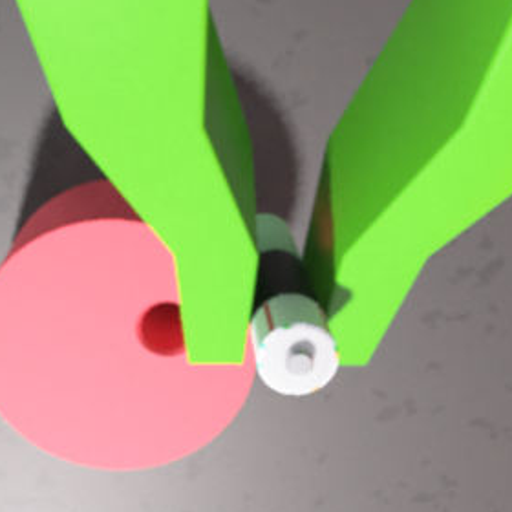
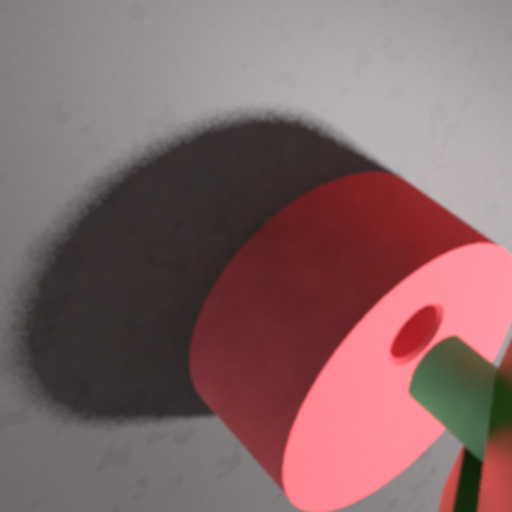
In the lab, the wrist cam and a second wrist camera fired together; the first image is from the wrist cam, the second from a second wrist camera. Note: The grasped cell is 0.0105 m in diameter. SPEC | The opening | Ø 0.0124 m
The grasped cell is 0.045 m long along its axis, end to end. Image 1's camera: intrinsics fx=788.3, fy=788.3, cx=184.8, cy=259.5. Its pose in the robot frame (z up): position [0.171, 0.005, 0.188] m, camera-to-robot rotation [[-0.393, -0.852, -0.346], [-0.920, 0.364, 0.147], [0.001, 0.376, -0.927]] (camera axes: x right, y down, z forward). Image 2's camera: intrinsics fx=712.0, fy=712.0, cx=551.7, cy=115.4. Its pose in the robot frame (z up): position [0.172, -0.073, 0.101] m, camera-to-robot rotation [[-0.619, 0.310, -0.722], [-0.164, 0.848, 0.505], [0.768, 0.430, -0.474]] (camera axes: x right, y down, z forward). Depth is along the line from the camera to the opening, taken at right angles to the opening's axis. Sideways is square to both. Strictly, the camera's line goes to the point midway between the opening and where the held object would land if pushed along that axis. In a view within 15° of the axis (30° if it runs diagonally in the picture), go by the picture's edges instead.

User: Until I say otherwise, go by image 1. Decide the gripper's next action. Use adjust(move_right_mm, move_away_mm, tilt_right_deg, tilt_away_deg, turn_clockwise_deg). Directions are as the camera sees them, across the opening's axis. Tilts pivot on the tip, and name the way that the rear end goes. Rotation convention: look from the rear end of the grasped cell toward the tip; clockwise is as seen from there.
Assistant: adjust(-20.2, 27.9, -1, 0, 0)
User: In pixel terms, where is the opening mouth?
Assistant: (167, 328)
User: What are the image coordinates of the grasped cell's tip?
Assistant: (262, 240)
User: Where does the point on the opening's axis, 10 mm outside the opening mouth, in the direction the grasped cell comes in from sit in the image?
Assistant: (166, 349)
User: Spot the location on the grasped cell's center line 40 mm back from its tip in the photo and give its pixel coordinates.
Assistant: (294, 345)
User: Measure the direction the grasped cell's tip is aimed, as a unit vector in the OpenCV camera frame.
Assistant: [-0.01, -0.37, 0.93]
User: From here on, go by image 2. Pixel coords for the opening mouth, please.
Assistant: (417, 334)
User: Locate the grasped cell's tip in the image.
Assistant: (434, 365)
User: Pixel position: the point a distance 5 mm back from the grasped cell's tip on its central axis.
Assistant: (458, 386)
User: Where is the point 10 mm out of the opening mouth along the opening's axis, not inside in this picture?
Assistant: (452, 364)
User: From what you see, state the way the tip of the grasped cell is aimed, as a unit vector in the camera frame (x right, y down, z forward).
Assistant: [-0.77, -0.42, 0.48]
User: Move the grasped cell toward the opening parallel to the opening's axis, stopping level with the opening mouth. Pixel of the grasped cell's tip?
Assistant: (334, 279)
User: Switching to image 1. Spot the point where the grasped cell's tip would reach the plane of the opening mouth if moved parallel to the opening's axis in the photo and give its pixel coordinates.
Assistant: (252, 201)
